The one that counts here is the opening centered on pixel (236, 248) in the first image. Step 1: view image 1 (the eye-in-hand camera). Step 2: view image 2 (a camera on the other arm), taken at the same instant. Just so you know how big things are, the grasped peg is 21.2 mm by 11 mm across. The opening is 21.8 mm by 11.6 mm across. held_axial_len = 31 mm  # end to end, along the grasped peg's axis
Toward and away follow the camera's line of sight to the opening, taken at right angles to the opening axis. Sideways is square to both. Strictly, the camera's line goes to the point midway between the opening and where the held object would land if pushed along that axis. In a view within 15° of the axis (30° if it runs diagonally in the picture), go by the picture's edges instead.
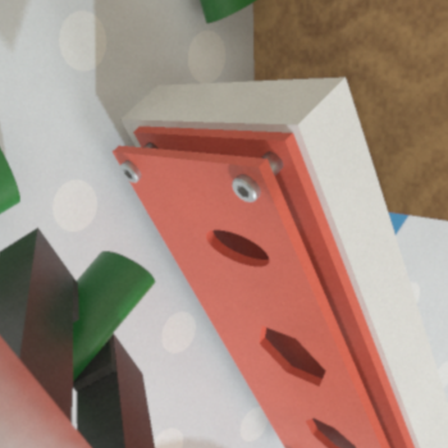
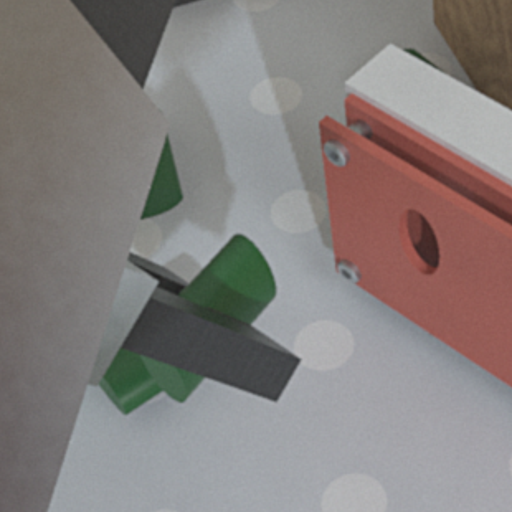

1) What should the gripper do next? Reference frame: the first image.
Swing the grasped peg's back end 4.8° to the left and 3.7° toward the viewer, pivoting on its leading end. Turn it 8.5° clockwise, as seen from its back end. Move the grasped peg 15 mm to the right and 16 mm away from the viewer. Then slide it straight in.

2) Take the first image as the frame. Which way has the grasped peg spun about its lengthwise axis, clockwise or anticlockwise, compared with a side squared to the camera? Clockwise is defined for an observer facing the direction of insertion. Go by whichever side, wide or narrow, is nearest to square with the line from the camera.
clockwise
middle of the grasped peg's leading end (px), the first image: (126, 268)
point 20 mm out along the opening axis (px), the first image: (183, 302)
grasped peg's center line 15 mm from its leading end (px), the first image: (82, 319)
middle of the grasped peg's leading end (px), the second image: (254, 267)
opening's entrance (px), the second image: (419, 242)
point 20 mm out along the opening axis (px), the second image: (359, 301)
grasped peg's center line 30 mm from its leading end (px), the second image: (164, 367)
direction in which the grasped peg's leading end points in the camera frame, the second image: [0.55, -0.65, 0.53]
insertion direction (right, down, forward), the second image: [0.64, -0.60, 0.48]
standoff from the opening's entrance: 29 mm
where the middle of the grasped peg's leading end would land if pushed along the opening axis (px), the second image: (344, 185)
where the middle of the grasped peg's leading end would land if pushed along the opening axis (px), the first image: (213, 182)
